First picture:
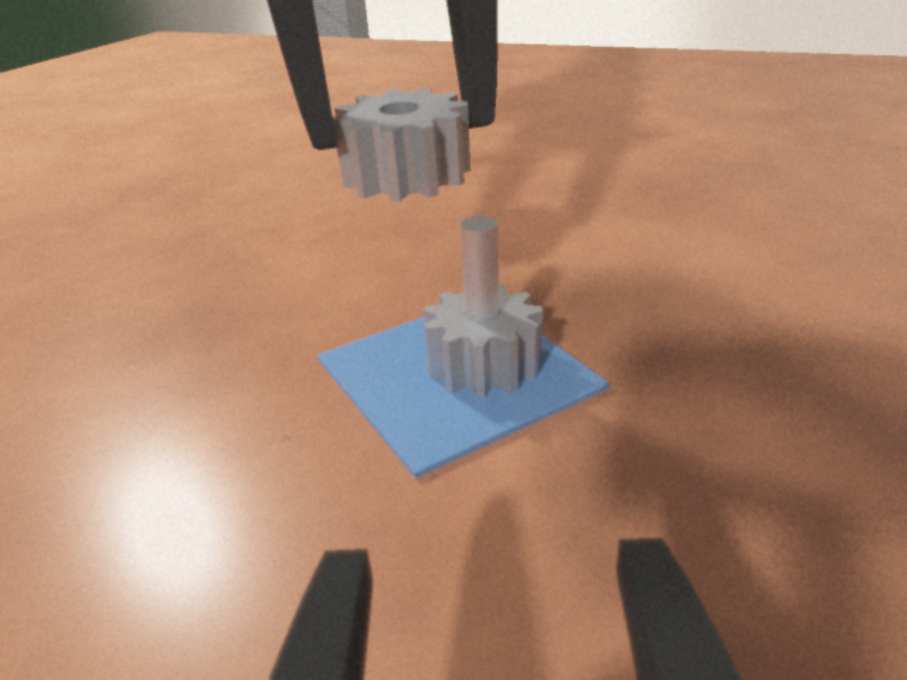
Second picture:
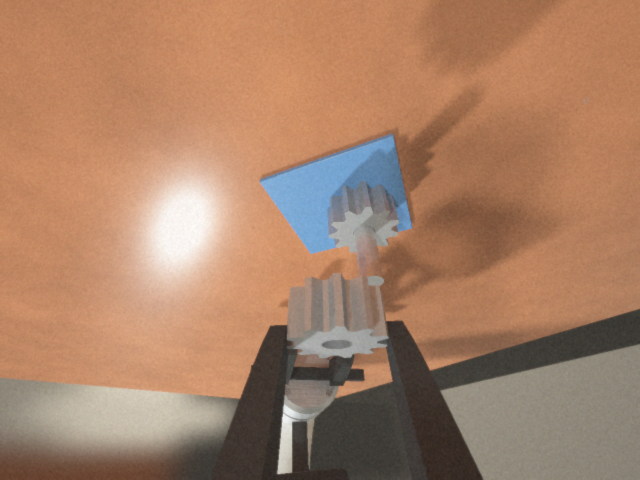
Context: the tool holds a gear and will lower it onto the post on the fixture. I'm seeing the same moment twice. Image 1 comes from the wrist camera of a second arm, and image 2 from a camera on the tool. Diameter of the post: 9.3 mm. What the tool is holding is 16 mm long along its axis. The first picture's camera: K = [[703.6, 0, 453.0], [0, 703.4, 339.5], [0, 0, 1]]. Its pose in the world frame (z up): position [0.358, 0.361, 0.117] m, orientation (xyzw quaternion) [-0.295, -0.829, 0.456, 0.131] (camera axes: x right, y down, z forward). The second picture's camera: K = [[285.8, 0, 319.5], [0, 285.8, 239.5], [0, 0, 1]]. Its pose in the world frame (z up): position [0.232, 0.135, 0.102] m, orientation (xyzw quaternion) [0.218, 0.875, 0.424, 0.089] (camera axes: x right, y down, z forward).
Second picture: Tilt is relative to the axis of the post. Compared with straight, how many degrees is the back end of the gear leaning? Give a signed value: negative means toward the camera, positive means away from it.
+2°
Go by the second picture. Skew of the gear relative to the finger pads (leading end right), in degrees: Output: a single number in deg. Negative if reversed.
0
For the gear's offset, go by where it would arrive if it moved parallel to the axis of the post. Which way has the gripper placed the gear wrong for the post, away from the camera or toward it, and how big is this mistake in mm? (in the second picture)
Toward the camera, 12.4 mm.
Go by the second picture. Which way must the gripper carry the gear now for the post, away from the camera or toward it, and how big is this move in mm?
Away from the camera, 12.4 mm.
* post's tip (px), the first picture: (479, 223)
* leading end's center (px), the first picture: (406, 174)
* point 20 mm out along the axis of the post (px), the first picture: (476, 143)
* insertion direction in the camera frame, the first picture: [0.05, 0.83, 0.55]
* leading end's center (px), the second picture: (334, 296)
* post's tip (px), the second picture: (372, 282)
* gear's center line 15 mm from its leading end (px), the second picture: (336, 340)
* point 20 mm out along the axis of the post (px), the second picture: (380, 331)
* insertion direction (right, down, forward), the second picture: [-0.03, -0.78, 0.63]
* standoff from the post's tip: 11.0 mm
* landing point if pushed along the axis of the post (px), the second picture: (332, 269)
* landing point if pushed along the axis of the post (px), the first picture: (410, 215)
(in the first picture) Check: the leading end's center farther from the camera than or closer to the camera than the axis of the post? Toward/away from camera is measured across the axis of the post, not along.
farther
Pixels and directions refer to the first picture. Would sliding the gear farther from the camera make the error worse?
Yes
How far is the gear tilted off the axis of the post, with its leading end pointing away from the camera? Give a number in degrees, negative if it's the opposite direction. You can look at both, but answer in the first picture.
2
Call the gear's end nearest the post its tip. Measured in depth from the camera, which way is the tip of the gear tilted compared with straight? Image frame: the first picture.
Away from the camera
